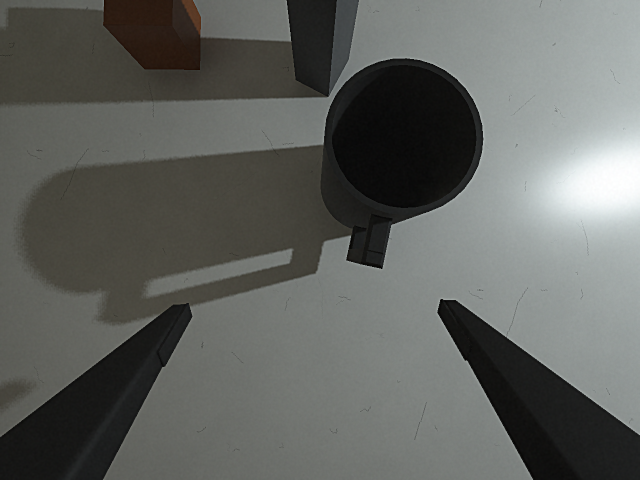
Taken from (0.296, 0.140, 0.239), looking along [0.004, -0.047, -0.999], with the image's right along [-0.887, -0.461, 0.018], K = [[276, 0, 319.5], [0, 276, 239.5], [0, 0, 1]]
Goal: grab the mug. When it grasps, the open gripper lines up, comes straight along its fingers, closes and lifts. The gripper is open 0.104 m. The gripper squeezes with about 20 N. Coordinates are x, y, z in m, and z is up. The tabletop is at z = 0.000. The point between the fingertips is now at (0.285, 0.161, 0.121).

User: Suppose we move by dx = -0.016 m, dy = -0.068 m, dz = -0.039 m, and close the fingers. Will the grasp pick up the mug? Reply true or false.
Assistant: true
